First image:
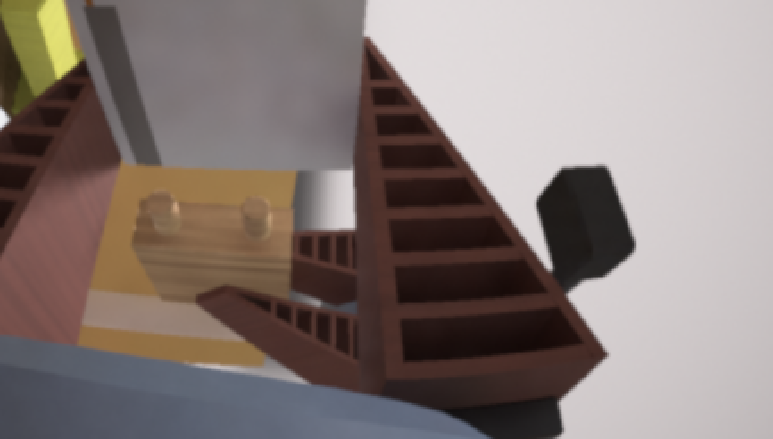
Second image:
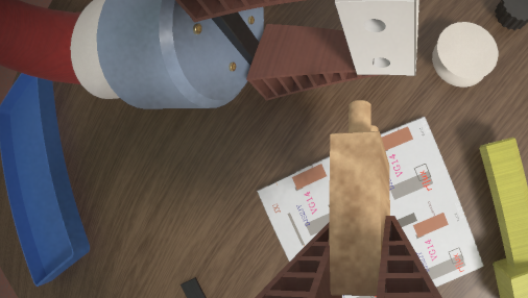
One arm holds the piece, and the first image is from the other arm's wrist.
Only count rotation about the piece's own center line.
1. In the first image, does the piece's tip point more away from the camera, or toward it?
Toward

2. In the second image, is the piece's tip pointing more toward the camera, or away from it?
Away
